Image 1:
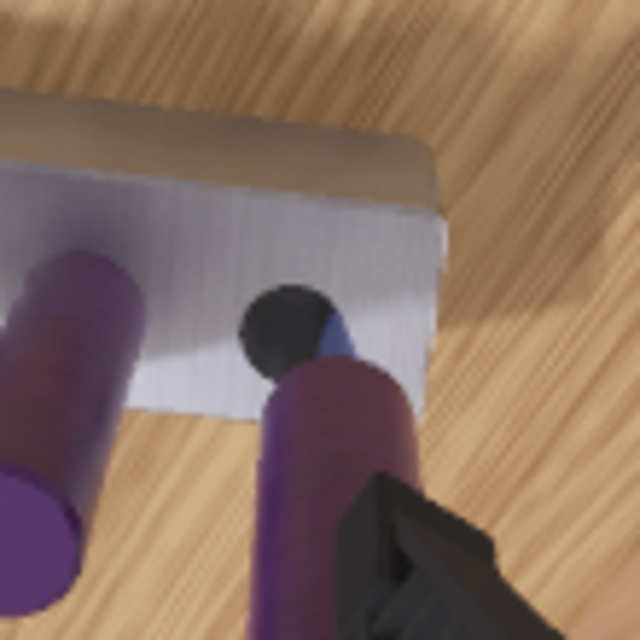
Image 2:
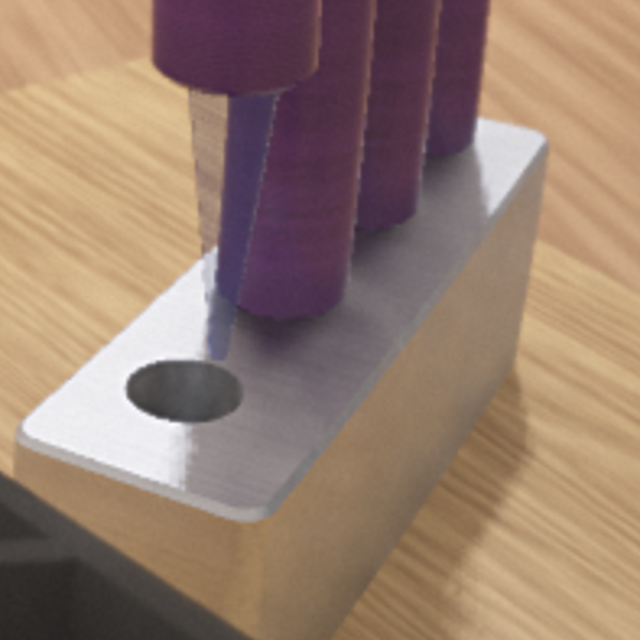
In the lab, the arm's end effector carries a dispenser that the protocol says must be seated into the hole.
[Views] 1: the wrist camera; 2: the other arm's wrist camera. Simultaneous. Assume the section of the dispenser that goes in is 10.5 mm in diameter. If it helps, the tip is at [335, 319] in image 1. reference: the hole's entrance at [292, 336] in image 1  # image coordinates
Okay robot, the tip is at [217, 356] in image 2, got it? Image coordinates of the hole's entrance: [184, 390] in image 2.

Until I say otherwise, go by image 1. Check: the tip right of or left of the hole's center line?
right
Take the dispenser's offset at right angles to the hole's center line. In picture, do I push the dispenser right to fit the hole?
No
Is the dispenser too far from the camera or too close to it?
Too close to the camera, by 5.8 mm.
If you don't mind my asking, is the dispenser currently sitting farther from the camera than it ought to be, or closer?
closer
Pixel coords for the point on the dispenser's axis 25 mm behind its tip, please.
[337, 391]
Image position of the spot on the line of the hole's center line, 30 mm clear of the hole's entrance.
[288, 417]
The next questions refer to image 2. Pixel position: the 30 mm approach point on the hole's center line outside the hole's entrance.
[201, 166]
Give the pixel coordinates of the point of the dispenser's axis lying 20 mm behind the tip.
[227, 200]
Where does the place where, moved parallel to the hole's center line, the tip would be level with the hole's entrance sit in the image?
[211, 425]
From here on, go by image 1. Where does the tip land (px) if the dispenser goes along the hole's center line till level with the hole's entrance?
[335, 297]
